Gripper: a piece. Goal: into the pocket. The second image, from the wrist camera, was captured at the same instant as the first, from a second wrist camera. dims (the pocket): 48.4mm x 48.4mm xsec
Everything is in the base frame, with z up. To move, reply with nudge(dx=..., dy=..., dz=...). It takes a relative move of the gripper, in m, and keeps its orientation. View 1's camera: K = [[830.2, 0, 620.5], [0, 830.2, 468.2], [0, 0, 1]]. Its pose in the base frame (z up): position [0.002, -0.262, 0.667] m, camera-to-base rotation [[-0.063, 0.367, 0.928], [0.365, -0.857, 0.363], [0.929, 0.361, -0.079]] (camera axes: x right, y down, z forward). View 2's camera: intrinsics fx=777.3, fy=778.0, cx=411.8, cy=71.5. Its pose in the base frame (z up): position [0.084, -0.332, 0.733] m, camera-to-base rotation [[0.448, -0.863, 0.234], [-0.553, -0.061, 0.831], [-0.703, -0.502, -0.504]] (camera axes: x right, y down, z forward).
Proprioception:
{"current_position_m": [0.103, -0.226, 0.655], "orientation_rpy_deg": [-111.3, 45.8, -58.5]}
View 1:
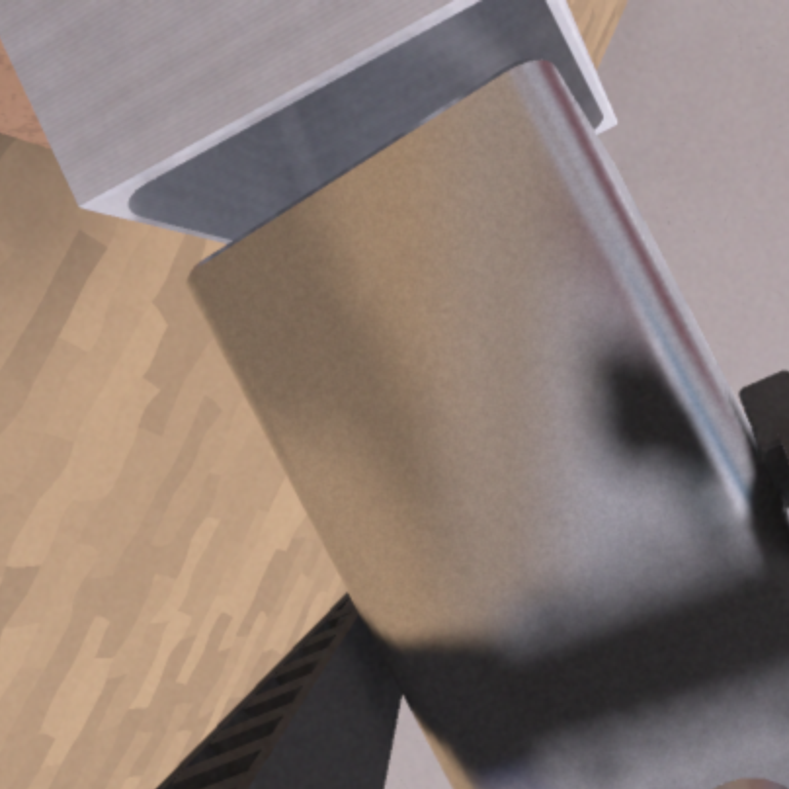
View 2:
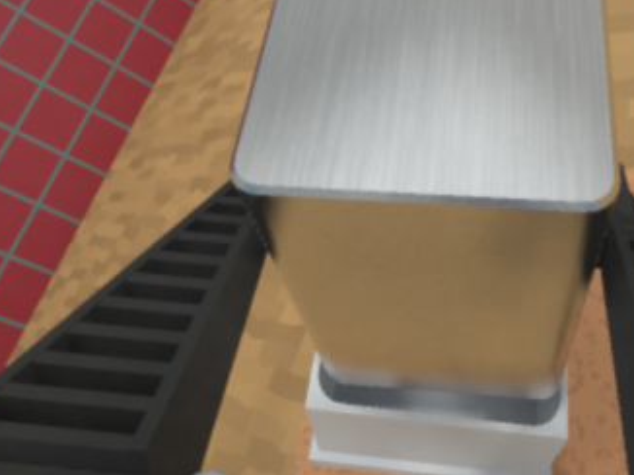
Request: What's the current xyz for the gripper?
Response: [0.103, -0.226, 0.655]

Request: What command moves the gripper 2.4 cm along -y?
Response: nudge(dx=0.000, dy=-0.024, dz=0.000)
